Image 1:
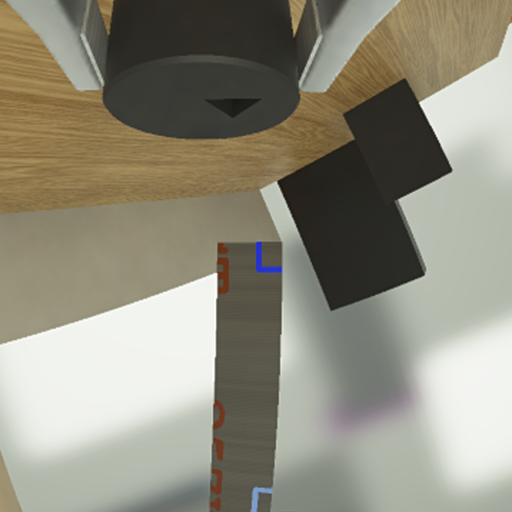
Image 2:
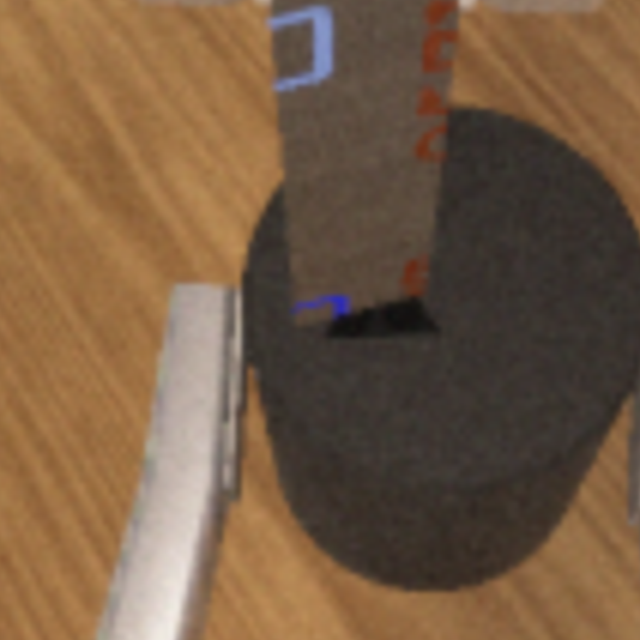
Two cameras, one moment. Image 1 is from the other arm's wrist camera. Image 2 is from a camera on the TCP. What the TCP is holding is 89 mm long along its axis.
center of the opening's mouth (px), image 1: (232, 105)
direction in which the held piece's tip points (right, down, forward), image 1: [0.02, -0.97, 0.24]
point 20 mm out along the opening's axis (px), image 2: (383, 238)
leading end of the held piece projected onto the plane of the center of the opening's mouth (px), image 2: (353, 373)
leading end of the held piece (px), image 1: (253, 243)
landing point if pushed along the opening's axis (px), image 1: (248, 90)
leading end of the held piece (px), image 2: (350, 274)
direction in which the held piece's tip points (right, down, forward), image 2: [0.02, 0.27, 0.96]
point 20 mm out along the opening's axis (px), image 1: (234, 192)
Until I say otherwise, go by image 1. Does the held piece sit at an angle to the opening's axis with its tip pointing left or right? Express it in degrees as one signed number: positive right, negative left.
+1
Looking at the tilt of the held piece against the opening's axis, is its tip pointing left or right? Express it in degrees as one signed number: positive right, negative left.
+1
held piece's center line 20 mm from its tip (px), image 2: (350, 188)
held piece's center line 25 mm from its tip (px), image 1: (250, 373)
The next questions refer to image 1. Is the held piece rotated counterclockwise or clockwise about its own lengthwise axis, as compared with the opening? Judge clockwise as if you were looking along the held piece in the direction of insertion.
counterclockwise
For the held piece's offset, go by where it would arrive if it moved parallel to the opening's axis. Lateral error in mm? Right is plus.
4 mm
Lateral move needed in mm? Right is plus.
-4 mm
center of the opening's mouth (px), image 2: (382, 304)
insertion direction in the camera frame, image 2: [0.03, 0.27, 0.96]
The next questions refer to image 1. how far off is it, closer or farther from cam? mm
closer, 8 mm
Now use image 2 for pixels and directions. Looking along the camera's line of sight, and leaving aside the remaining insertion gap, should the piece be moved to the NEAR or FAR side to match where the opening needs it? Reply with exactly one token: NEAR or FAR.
FAR
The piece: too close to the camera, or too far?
Too close
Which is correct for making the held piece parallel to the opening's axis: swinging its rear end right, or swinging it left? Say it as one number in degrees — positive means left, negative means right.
+1
